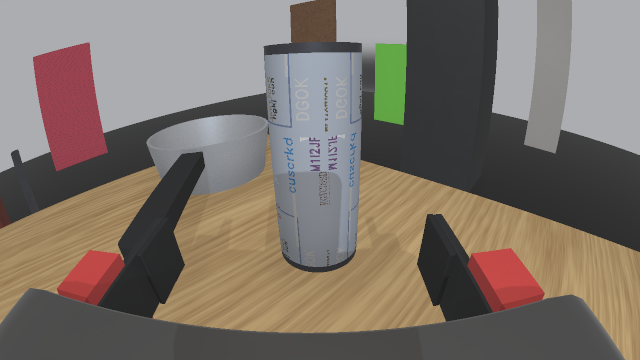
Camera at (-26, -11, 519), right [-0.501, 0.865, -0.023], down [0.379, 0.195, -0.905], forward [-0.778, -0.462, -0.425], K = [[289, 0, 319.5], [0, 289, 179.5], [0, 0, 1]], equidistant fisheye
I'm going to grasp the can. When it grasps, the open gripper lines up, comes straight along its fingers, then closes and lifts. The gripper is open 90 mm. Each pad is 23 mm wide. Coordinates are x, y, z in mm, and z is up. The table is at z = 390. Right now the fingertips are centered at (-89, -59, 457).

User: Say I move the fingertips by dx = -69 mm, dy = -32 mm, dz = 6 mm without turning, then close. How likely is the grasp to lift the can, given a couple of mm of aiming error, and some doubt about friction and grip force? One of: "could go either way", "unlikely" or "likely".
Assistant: could go either way
